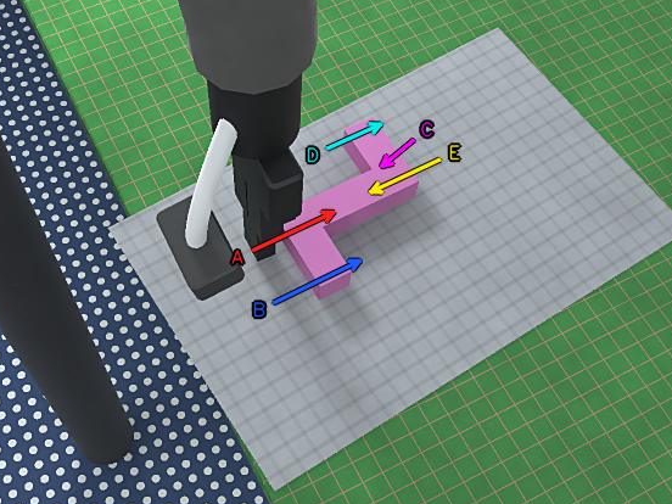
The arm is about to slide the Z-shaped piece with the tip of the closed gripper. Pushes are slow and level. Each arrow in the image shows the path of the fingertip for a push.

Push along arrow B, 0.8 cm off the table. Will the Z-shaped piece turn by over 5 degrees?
Yes
